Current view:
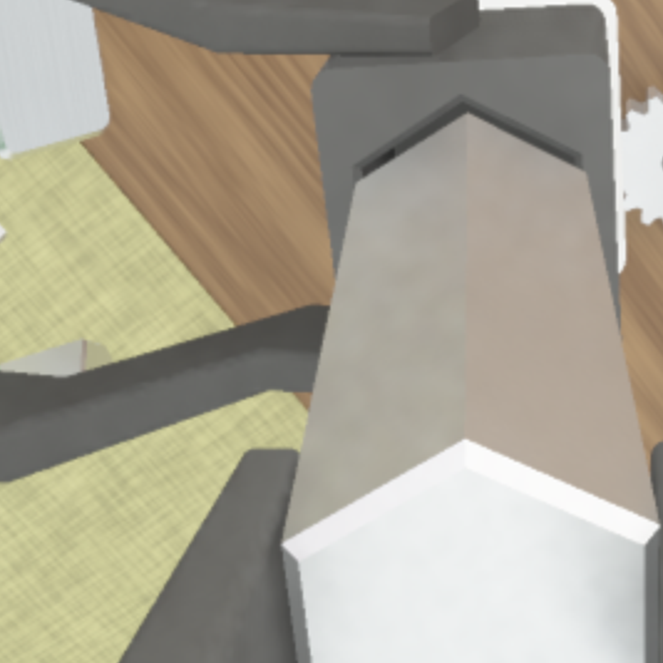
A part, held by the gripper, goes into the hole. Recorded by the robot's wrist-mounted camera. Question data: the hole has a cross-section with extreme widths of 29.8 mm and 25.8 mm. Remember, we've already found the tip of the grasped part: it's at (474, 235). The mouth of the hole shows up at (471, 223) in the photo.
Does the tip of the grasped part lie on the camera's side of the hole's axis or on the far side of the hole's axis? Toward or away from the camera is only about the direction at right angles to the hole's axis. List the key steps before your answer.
Tip at (474, 235), hole at (471, 223)
Gap along the axis ≈ 13.6 mm
Pushed straight in, it lands at (481, 199)
Its miss has a component of 26.3 px towards the camera
Scale that way ≈ 7.83 px/mm
Offset = 26.3 / 7.83 = 3.4 mm
=> Camera's side
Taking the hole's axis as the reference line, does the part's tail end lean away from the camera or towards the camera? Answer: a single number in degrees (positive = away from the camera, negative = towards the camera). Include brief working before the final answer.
Tip at (474, 235)
50 mm back along its center line: (475, 456)
If it were straight, that would be at (436, 434)
The difference has a component of 15.2 px away from the camera
At about 10.73 px/mm, that's 15.2 / 10.73 = 1.4 mm
Its tail end leans asin(1.4 / 50) = 2° that way, so its tip points towards the camera
=> 2
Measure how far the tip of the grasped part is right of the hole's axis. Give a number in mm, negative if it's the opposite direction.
0.6
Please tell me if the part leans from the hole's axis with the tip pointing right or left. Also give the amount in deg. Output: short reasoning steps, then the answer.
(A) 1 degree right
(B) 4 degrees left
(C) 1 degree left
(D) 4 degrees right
Tip at (474, 235)
50 mm back along its center line: (475, 456)
If it were straight, that would be at (436, 434)
The difference has a component of 43.1 px right
At about 12.1 px/mm, that's 43.1 / 12.1 = 3.6 mm
Its tail end leans asin(3.6 / 50) = 4° that way, so its tip points left
=> B
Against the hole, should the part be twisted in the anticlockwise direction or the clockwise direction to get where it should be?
anticlockwise
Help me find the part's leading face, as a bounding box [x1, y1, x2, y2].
[369, 128, 576, 335]
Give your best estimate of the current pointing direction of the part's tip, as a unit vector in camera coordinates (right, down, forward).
[-0.03, -0.47, 0.88]
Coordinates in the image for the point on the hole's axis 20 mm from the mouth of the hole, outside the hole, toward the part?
(460, 282)
